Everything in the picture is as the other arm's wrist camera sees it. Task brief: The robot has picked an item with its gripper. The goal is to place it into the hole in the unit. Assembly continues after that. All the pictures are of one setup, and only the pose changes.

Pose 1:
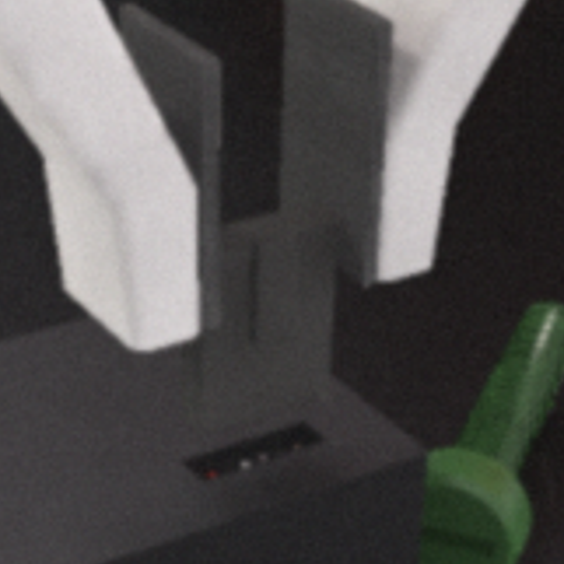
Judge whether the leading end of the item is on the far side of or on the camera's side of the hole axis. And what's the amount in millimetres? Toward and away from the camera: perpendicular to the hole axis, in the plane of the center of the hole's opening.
0 mm
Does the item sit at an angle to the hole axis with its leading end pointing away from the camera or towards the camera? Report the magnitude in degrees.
0°
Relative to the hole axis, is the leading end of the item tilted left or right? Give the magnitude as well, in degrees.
0°

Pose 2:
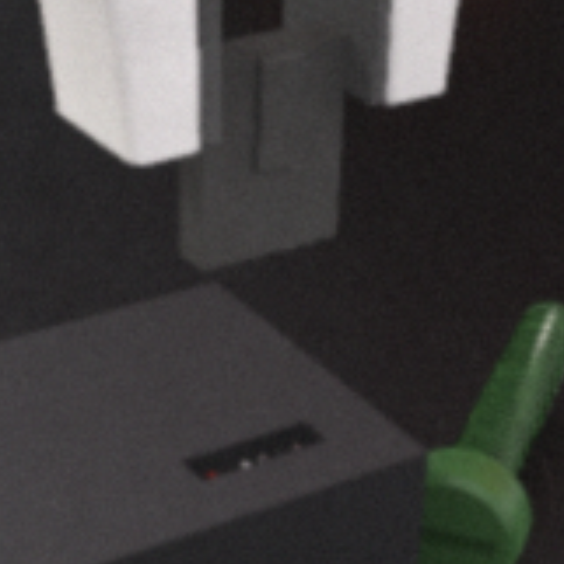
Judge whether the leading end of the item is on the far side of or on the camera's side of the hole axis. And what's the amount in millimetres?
0 mm
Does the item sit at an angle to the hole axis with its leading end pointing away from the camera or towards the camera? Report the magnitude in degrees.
0°
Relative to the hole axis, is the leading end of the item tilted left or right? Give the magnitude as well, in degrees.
0°

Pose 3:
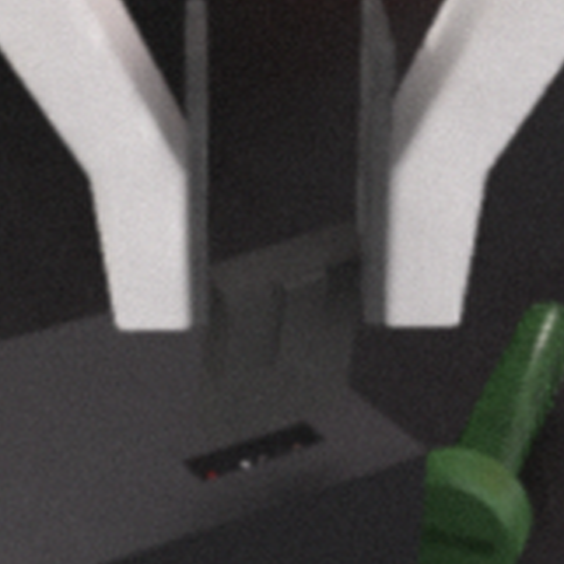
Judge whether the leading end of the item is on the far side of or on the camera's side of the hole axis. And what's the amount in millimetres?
camera's side, 1 mm
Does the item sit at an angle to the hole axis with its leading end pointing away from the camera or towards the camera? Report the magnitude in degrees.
away, 12°
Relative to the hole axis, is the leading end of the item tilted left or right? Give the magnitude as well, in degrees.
left, 4°

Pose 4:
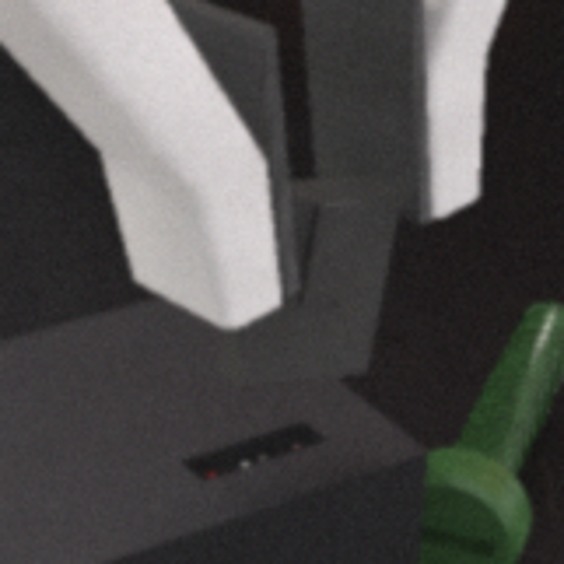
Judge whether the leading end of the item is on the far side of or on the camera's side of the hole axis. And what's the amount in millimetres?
far side, 3 mm
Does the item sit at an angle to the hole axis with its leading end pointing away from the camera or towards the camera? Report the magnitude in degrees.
towards, 3°
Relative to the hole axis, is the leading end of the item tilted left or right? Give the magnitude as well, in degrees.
left, 7°

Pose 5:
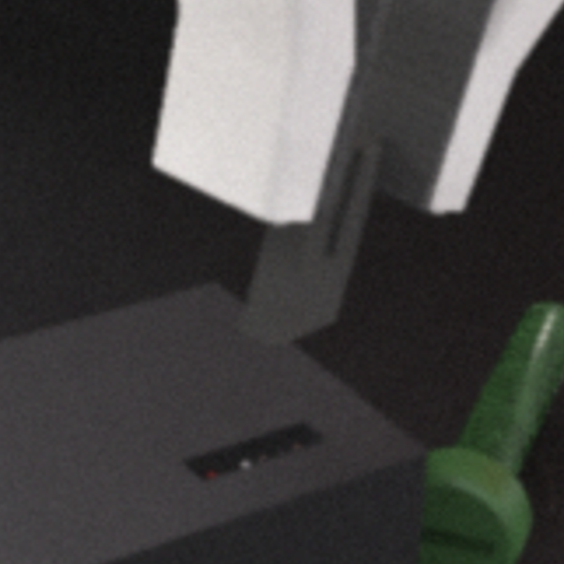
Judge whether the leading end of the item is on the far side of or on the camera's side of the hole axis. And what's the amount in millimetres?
far side, 3 mm
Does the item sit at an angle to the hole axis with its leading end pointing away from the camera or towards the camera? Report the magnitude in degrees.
towards, 11°
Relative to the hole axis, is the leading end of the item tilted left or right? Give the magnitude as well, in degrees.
left, 14°

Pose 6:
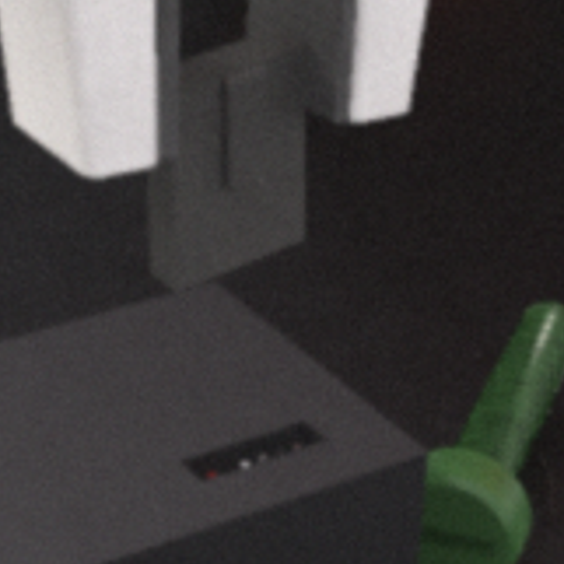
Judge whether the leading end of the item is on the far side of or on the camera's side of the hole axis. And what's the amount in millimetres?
camera's side, 3 mm
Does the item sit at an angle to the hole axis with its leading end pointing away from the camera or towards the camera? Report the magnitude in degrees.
away, 3°
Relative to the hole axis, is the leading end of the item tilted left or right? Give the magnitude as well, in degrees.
right, 1°
